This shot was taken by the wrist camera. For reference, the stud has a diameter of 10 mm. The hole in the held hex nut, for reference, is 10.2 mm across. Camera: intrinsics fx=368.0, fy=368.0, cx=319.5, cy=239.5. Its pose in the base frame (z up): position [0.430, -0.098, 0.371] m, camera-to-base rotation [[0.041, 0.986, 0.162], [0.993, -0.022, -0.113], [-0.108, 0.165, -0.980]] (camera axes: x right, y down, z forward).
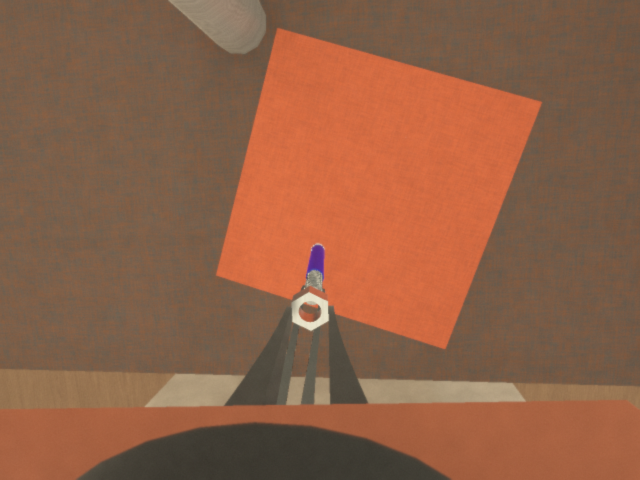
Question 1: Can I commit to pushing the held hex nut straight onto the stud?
No. Swing the held hex nut's rear end 5 degrees nearer to the camera, pivoting on its leading end. Move the held hex nut 1.8 mm further from the camera. Then slide it straight on.

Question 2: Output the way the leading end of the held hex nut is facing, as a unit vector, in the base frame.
[-0.08, -0.09, -0.99]

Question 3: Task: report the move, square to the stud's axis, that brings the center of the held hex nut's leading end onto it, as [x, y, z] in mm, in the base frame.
[1.9, 0.1, 0.0]

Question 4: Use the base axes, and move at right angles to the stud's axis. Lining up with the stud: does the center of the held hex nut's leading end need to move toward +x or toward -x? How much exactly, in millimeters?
1.9 mm +x
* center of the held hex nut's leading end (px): (310, 303)
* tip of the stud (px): (312, 296)
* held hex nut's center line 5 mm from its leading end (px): (310, 308)
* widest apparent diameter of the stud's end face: 19 px
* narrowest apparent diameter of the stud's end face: 18 px
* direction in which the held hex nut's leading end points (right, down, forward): [0.02, -0.24, 0.97]
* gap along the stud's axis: 17.4 mm
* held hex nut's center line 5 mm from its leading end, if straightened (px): (310, 307)
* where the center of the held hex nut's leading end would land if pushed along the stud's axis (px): (312, 292)
